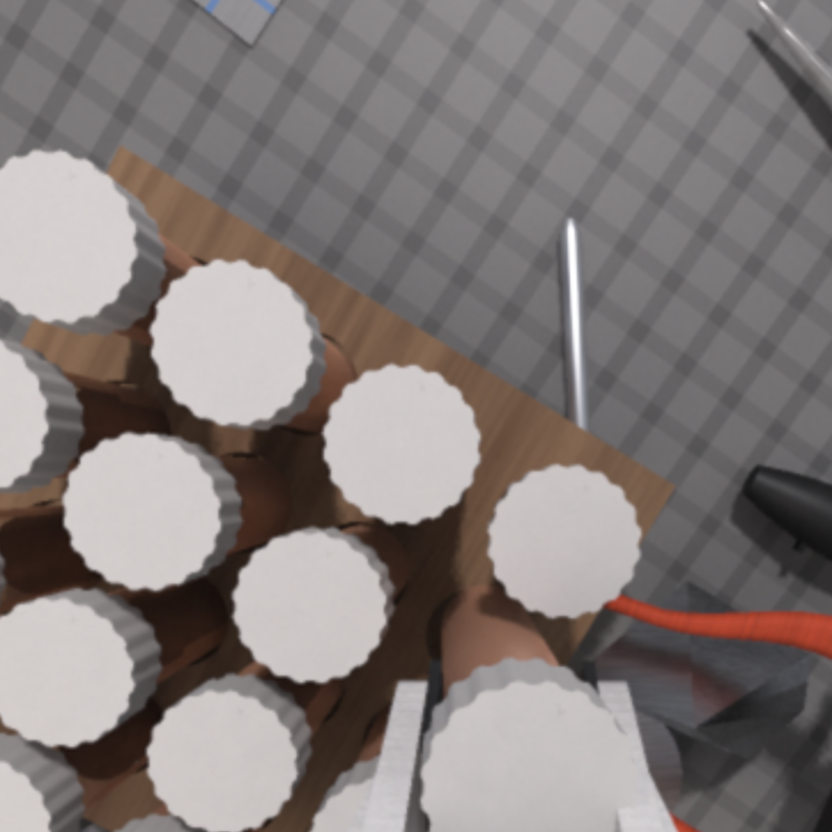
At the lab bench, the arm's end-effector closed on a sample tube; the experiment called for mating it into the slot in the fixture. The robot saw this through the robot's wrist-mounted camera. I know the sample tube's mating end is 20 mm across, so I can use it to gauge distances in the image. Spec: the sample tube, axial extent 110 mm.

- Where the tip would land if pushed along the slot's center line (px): (485, 626)
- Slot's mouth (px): (475, 637)
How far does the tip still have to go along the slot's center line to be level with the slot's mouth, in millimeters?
Unclear when looking along the axis: about 0 to 5 mm. A side view would settle it.
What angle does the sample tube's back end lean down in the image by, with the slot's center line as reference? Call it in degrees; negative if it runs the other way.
0
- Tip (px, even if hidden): (485, 626)
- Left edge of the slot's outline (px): (426, 637)
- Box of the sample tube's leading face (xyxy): [446, 588, 523, 664]
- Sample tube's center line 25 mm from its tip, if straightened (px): (485, 646)
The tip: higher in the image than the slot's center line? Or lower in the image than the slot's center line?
Higher
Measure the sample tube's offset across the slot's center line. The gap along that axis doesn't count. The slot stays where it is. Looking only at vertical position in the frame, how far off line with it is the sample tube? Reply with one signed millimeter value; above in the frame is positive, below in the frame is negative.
+2.5 mm
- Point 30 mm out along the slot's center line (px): (473, 663)
